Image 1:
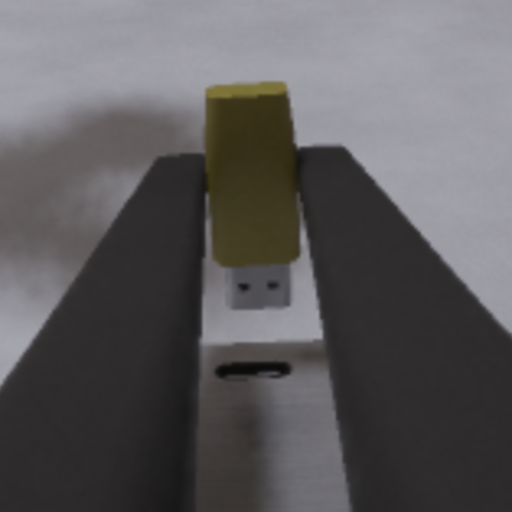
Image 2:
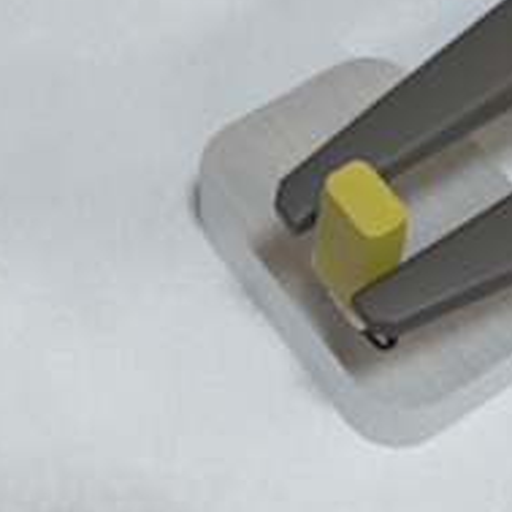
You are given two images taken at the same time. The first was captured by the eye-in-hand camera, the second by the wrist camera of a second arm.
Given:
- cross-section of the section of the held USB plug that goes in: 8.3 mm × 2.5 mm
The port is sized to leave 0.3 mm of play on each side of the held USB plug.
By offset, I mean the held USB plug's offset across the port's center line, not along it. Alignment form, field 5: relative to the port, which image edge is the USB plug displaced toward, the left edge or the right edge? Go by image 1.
Right edge

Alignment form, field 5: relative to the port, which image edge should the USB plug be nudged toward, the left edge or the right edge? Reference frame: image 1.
Left edge

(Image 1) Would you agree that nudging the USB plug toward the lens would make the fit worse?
No

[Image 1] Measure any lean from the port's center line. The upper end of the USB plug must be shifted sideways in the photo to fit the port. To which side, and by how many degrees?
Right, 2°

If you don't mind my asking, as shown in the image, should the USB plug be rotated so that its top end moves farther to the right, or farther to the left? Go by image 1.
Its top end should move 2° farther to the right.

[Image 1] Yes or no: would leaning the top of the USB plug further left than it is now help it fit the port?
no
